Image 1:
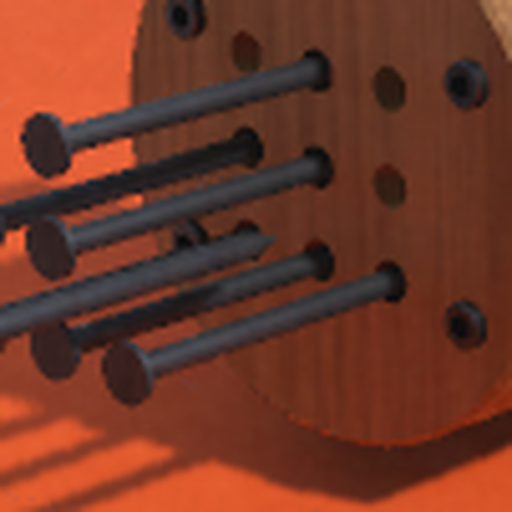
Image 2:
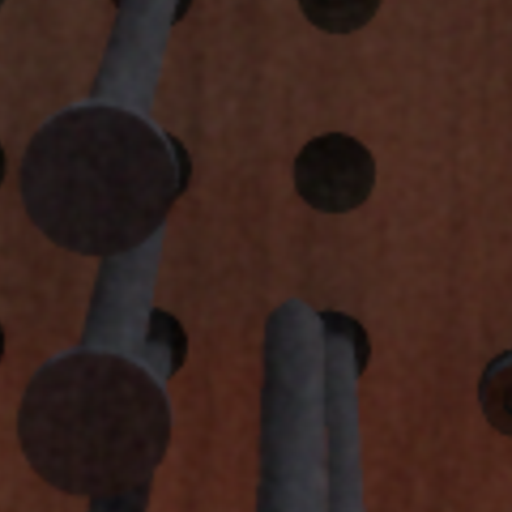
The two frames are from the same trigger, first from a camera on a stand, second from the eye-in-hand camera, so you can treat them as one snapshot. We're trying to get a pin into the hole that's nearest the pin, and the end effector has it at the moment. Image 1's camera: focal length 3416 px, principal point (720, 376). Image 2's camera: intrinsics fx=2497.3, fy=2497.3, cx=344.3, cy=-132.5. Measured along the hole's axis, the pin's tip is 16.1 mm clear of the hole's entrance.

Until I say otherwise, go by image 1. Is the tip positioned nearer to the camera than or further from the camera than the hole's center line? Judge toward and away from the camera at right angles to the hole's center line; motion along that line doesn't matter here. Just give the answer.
Further
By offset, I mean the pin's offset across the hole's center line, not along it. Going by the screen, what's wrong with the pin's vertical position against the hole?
It's low
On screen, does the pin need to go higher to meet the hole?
Yes
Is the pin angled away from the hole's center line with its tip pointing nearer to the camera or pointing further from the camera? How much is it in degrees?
0.0 degrees
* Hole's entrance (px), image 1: (390, 186)
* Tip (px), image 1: (276, 237)
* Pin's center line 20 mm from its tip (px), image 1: (145, 279)
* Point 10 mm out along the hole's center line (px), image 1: (329, 205)
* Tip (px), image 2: (293, 301)
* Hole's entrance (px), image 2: (334, 173)
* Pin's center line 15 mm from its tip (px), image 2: (292, 400)
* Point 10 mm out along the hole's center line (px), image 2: (336, 221)
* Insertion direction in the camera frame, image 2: [-0.02, -0.16, 0.99]
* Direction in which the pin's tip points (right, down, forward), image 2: [-0.02, -0.16, 0.99]
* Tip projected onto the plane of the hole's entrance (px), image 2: (294, 215)
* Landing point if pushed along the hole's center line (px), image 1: (374, 205)
